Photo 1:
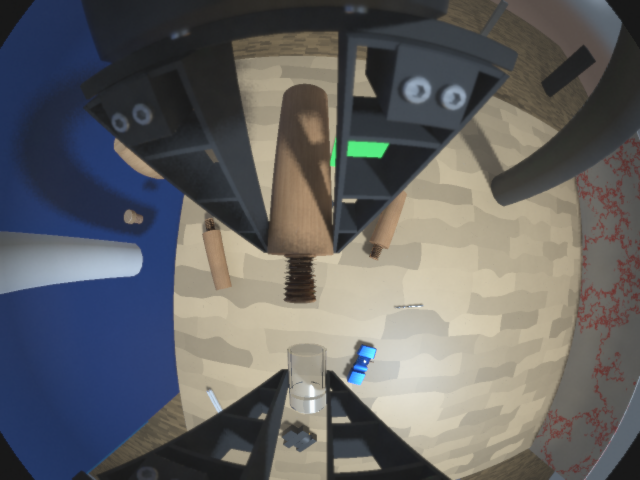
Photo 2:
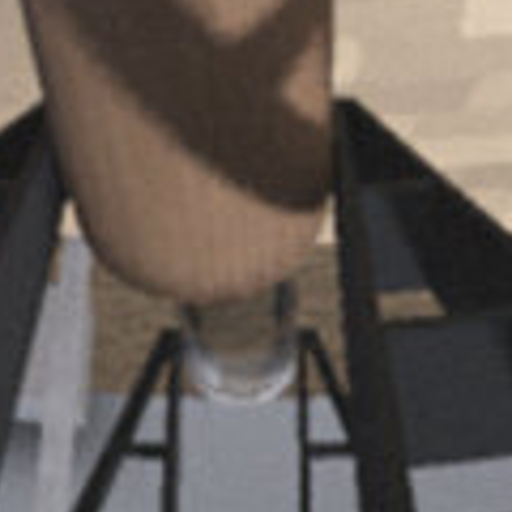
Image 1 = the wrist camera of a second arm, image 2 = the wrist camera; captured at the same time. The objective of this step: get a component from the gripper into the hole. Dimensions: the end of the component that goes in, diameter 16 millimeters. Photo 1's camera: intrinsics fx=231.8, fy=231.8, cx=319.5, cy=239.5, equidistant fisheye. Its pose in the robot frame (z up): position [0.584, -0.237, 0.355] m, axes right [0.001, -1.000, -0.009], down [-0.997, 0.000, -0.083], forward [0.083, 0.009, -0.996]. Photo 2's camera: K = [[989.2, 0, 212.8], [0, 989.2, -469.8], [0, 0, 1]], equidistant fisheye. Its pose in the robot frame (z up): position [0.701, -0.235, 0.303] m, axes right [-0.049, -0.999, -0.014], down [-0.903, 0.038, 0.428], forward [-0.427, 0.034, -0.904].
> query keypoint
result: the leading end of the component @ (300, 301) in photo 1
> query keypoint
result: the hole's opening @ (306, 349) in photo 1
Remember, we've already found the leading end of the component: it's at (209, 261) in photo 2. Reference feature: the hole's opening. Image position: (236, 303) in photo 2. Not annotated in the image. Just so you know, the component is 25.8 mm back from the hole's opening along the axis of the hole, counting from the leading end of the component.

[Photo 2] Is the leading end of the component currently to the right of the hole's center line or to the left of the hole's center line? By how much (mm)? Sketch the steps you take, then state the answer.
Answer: Leading end at (209, 261), hole at (236, 303)
Gap along the axis ≈ 25.8 mm
Pushed straight in, it lands at (217, 320)
Its miss has a component of 20.2 px to the left
Scale that way ≈ 6.36 px/mm
Offset = 20.2 / 6.36 = 3.2 mm
So: 3.2 mm left
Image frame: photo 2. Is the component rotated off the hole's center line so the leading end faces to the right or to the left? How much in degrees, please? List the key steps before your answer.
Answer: Leading end at (209, 261)
50 mm back along its center line: (186, 68)
If it were straight, that would be at (183, 72)
The difference has a component of 3.0 px to the right
At about 9.93 px/mm, that's 3.0 / 9.93 = 0.3 mm
Its rear end leans asin(0.3 / 50) = 0° that way
So: 0°
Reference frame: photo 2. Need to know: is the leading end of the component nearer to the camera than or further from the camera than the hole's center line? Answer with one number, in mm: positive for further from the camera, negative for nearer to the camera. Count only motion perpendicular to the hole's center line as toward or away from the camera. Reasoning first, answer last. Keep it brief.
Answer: Photo 2: leading end at (209, 261), hole at (236, 303)
Photo 1: leading end at (300, 301), hole at (306, 349)
Let g be the gap along the axis, d the offset away from photo 2's camera, and s the offset to the right in photo 2
s ≈ -3.2 mm
In photo 2 it looks 6.5 mm out along the axis: 0.36 g + 0.93 d + 0.02 s = 6.5
In photo 1 it looks 22.9 mm out along the axis: 0.93 g + 0.36 d + 0.02 s = 22.9
Solving: g = 25.8 mm, d = -2.9 mm
So: -2.9
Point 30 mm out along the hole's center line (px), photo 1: (306, 291)
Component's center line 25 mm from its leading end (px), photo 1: (300, 248)
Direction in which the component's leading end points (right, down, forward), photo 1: [-0.01, 0.99, -0.11]
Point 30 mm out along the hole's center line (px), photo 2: (229, 229)
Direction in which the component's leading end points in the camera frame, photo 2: [0.04, 0.92, 0.40]
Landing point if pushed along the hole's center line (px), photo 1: (300, 351)
